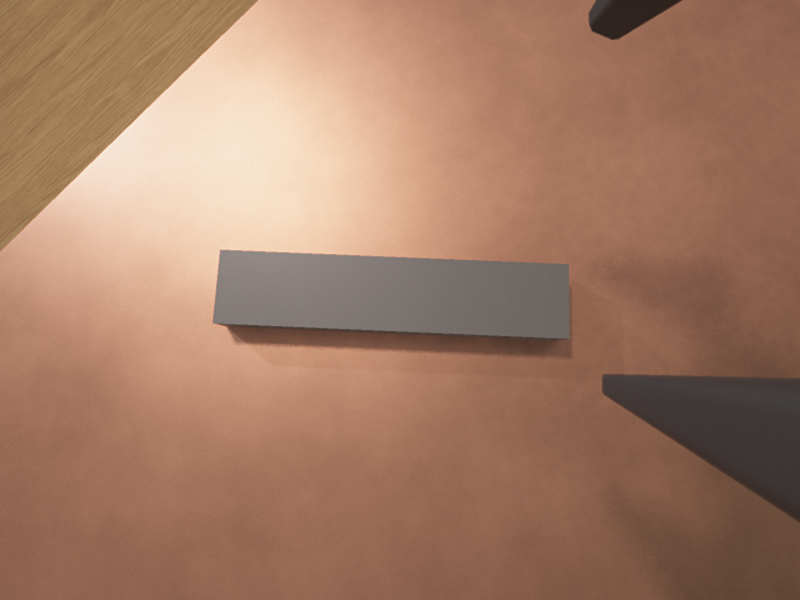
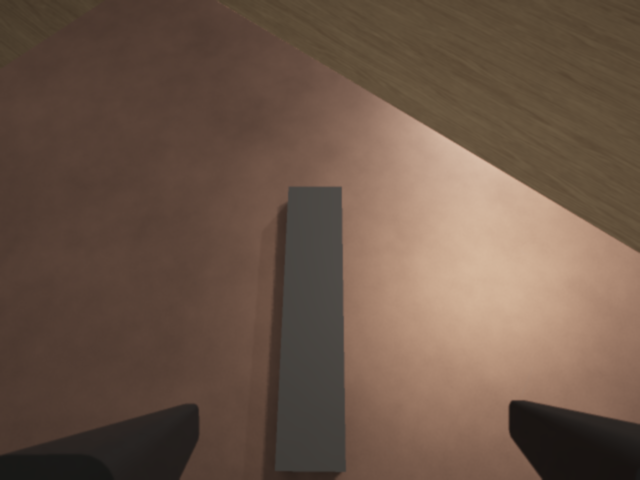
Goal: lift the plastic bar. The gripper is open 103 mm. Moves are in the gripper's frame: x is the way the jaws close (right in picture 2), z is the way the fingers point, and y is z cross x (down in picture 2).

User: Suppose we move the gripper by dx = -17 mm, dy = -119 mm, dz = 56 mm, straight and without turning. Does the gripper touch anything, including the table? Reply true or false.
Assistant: false

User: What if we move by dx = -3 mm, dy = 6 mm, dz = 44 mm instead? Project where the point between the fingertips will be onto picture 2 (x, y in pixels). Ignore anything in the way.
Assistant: [340, 390]
